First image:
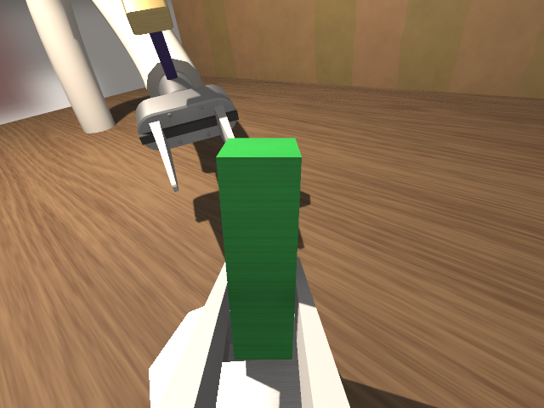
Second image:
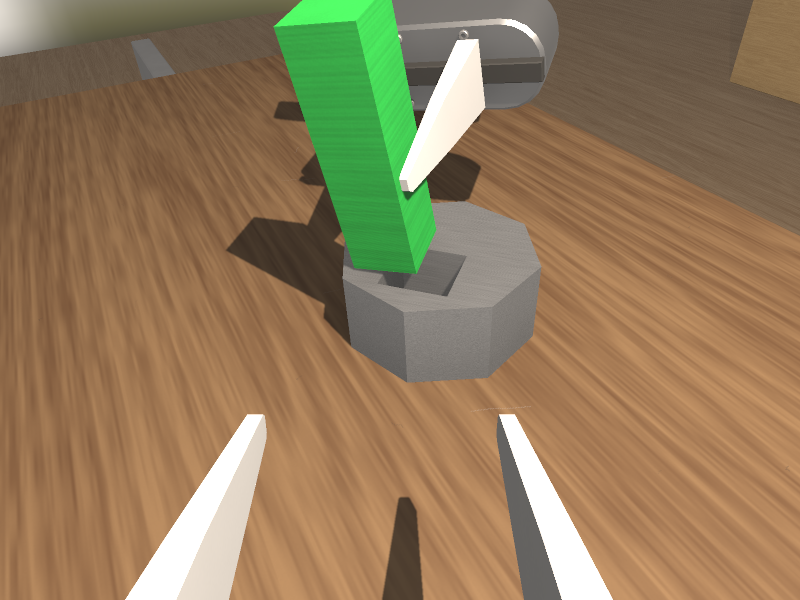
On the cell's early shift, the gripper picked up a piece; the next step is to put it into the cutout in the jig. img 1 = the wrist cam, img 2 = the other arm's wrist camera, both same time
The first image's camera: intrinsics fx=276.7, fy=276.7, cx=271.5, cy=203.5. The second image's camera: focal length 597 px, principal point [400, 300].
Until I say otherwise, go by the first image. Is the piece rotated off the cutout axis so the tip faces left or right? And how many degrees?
Left, 8°
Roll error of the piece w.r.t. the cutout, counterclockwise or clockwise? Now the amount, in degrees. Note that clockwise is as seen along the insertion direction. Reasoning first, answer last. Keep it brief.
Across its tip, its midline runs from [237, 334] to [290, 334]
Matched to the cutout, that would run from [237, 334] to [290, 334]
So it's rolled about 0°
Final answer: 0°
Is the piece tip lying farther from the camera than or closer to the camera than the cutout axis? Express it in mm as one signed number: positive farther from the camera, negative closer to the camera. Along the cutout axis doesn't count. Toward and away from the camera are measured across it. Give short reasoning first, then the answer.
The first image: tip at [263, 334], cutout at [240, 333]
The second image: tip at [396, 248], cutout at [423, 269]
Let g be the gap along the axis, d the offset away from the first image's camera, and s the offset to the right in the first image
s ≈ 12.9 mm
In the first image it looks -5.3 mm out along the axis: 0.54 g + 0.84 d - 0.05 s = -5.3
In the second image it looks 10.0 mm out along the axis: 0.81 g - 0.58 d + 0.03 s = 10.0
Solving: g = 5.4 mm, d = -9.0 mm
Final answer: -9.0
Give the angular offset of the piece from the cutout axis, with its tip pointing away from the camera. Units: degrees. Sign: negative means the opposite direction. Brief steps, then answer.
Tip at [263, 334]
50 mm back along its center line: [262, 264]
If it were straight, that would be at [251, 276]
The difference has a component of 9.0 px farther from the camera
At about 1.55 px/mm, that's 9.0 / 1.55 = 5.8 mm
Its top leans asin(5.8 / 50) = 7° that way, so its tip points closer to the camera
Final answer: -7
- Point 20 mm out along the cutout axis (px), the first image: [234, 313]
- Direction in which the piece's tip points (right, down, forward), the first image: [0.00, 0.90, 0.43]
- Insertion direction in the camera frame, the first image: [0.10, 0.82, 0.57]
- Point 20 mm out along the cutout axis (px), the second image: [422, 232]
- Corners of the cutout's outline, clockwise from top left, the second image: [402, 245], [467, 255], [447, 296], [377, 283]
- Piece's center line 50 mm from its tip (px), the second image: [371, 156]
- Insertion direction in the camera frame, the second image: [0.04, 0.78, 0.62]
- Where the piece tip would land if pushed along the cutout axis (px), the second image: [396, 258]
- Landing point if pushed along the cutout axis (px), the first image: [265, 339]
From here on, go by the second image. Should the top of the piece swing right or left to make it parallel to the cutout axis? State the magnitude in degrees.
Right, 9°
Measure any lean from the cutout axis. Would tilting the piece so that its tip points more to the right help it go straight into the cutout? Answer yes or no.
no
